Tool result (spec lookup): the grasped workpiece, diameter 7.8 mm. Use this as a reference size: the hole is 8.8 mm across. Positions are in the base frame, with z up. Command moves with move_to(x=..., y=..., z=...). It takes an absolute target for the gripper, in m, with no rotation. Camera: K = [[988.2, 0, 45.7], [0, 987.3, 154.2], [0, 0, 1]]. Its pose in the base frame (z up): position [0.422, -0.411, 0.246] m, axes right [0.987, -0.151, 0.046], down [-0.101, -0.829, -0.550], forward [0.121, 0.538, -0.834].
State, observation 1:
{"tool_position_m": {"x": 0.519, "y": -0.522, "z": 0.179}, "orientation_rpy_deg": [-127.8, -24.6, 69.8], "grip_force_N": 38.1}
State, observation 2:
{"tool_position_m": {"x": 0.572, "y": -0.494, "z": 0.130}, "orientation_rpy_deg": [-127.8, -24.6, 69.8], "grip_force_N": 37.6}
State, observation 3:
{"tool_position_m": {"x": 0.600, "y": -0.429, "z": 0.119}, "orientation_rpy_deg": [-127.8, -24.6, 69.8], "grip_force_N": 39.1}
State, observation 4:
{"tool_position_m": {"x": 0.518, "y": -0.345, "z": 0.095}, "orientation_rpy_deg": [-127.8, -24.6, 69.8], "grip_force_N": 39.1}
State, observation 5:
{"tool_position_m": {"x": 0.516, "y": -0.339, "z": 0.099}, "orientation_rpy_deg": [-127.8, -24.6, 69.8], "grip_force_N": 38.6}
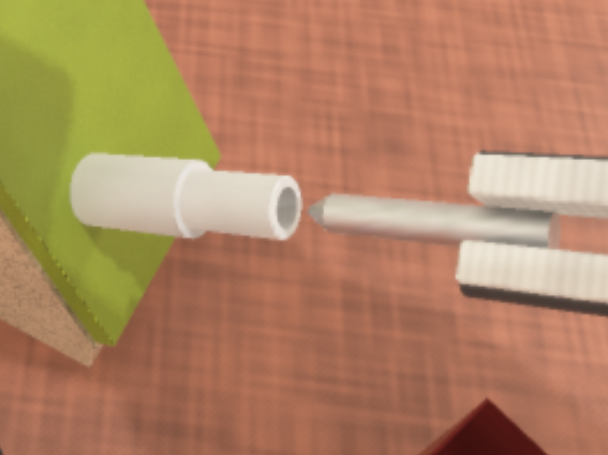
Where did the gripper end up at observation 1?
{"x": 0.519, "y": -0.522, "z": 0.179}
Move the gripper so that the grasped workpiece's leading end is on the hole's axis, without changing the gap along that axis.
move_to(x=0.516, y=-0.339, z=0.099)
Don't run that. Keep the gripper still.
move_to(x=0.516, y=-0.339, z=0.099)
